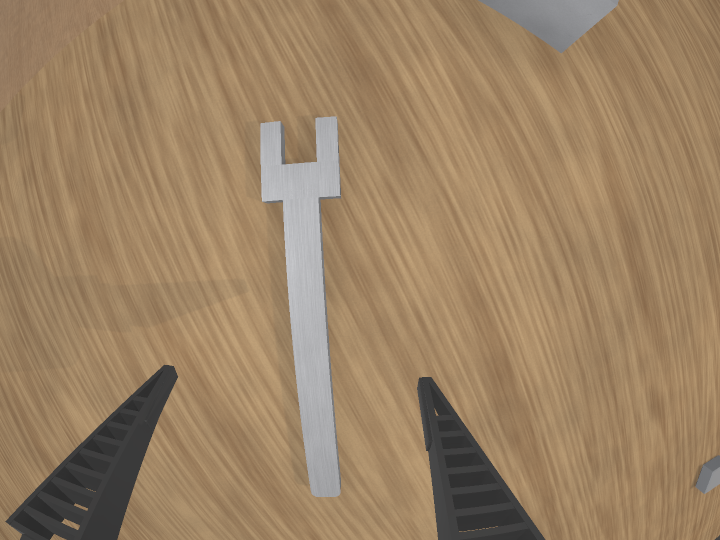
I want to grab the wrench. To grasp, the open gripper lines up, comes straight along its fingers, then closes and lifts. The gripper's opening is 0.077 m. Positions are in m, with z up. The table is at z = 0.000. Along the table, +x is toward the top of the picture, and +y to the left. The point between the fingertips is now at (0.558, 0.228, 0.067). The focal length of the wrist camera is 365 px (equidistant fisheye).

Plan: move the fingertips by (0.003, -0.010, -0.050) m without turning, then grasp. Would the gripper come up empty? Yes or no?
Yes

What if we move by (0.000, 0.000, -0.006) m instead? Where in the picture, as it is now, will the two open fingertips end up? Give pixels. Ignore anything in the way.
(183, 365) and (415, 375)

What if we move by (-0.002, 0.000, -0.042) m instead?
(220, 343) and (401, 349)
